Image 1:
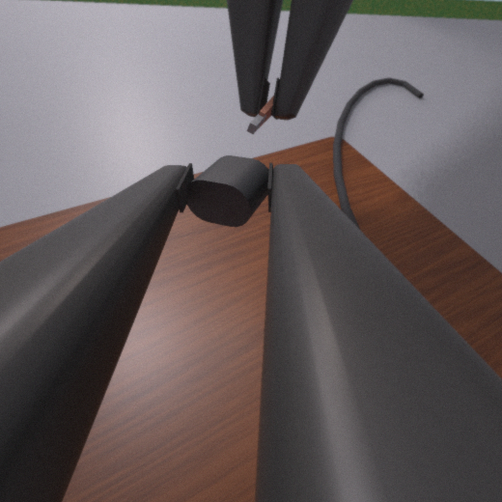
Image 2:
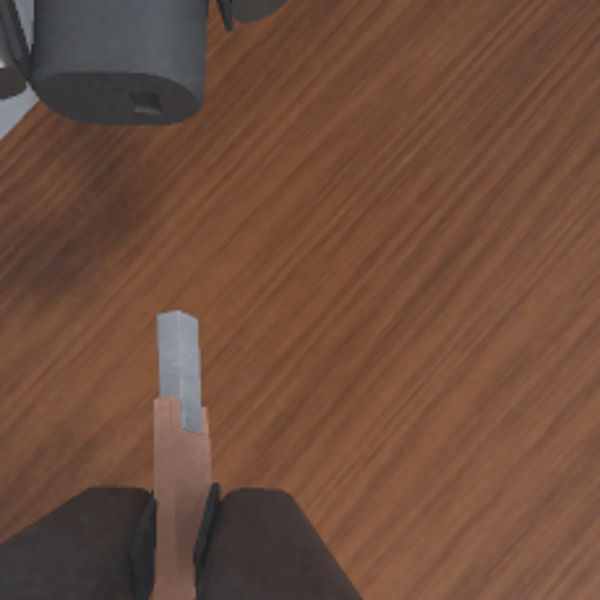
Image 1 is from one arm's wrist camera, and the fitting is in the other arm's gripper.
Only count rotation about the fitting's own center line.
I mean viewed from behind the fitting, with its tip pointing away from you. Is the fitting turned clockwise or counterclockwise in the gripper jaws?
Counterclockwise
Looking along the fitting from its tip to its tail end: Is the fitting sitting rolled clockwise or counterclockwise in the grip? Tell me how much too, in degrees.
24.5° clockwise
